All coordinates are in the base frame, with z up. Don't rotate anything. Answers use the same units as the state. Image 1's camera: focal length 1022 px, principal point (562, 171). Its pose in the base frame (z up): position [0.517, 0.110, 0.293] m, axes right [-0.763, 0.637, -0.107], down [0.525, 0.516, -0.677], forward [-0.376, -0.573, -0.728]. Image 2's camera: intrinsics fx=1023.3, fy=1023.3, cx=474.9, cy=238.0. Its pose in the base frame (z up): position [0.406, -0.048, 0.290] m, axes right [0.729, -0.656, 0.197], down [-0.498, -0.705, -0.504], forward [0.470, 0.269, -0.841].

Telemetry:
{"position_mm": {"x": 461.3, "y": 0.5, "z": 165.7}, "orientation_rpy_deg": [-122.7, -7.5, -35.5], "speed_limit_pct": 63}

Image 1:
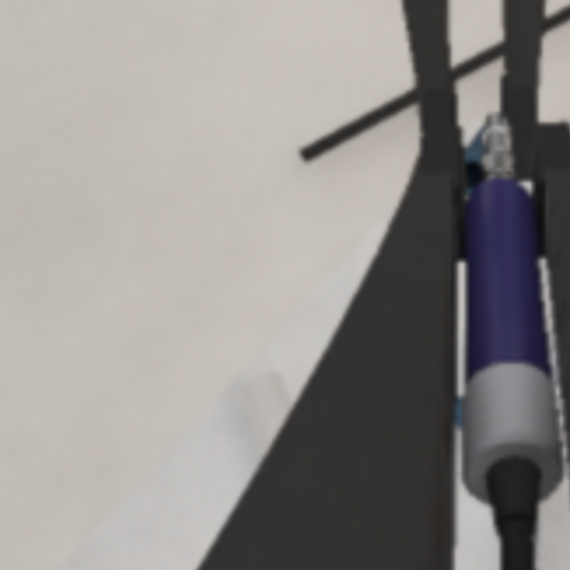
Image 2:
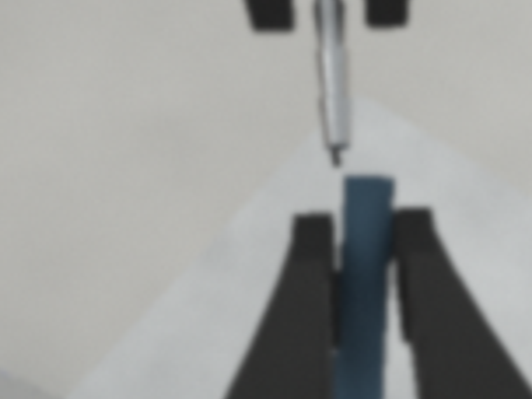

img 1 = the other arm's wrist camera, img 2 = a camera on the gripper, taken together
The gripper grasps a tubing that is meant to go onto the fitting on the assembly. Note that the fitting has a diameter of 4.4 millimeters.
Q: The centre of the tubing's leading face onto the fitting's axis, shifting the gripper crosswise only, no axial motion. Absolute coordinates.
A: {"x": 455.2, "y": 1.0, "z": 174.7}
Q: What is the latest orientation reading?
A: [-122.7, -7.5, -35.5]
